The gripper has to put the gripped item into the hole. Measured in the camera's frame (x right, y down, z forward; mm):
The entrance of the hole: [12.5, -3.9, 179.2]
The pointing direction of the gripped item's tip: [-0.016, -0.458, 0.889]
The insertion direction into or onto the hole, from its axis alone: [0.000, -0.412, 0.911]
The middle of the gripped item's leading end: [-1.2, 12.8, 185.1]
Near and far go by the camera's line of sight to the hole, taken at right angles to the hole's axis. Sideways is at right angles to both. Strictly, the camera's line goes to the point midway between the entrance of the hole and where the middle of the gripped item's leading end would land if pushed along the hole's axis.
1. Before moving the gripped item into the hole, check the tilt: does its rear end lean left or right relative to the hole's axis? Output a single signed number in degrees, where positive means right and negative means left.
0.7
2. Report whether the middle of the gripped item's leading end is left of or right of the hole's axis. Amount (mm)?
left, 14.9 mm
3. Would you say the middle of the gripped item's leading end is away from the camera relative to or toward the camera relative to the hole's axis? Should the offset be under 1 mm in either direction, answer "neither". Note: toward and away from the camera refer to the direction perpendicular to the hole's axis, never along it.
away
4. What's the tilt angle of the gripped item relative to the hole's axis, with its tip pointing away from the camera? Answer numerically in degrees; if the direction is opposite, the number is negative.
-3.0
